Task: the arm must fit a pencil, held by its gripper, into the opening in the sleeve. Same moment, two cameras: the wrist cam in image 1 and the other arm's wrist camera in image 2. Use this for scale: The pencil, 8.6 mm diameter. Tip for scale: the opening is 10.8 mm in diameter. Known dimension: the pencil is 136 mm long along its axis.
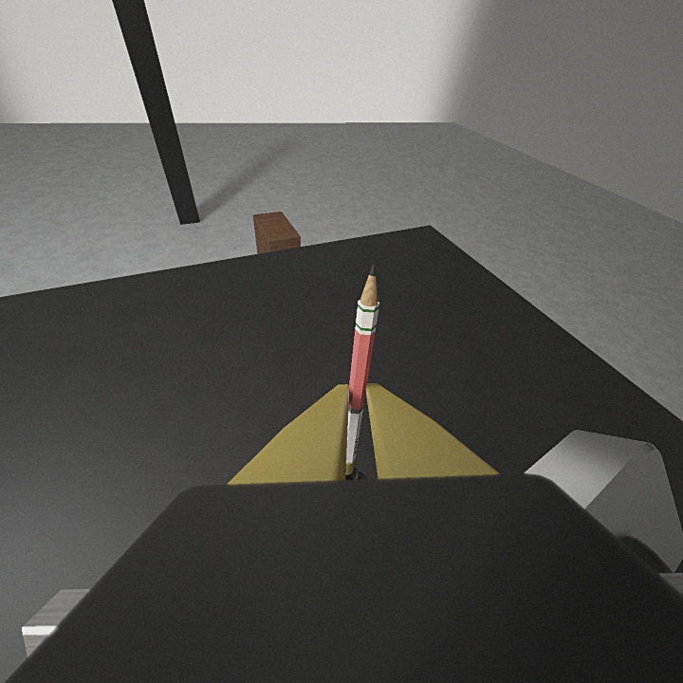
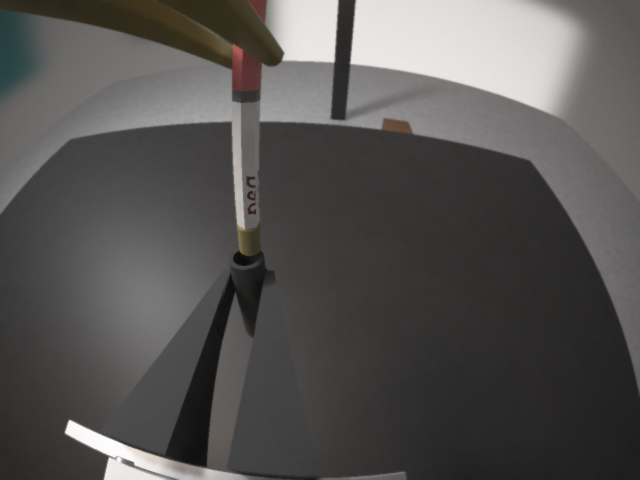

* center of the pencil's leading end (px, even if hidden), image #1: [347, 469]
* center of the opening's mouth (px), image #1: [347, 474]
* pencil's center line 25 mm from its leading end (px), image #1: [350, 445]
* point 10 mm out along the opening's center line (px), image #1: [347, 465]
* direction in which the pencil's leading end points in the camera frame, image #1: [-0.07, 0.80, 0.60]
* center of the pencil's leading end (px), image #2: [250, 250]
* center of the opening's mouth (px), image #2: [246, 256]
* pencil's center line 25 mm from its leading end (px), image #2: [247, 195]
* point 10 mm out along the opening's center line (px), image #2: [242, 236]
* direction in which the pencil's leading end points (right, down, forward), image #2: [-0.11, 0.78, 0.62]
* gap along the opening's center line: 1.4 mm
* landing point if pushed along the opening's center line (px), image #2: [250, 253]
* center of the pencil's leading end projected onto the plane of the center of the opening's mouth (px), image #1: [347, 470]

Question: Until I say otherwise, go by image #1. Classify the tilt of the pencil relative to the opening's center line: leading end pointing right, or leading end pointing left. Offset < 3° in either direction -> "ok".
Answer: left

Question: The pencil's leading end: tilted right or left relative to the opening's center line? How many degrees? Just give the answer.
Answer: 5.0° left

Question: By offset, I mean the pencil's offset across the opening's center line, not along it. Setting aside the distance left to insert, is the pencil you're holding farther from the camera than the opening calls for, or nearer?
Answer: Farther

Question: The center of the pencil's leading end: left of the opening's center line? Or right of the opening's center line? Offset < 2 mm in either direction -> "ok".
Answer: ok

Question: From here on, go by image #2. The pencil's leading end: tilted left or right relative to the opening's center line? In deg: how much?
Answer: 3.1° left

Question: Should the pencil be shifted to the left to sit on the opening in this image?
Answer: Yes

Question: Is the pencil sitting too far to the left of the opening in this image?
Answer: No

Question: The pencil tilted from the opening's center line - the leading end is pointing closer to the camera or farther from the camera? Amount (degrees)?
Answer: 4.0° farther

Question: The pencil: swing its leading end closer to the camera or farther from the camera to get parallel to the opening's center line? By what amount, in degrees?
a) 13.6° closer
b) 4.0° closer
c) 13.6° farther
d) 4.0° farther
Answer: b
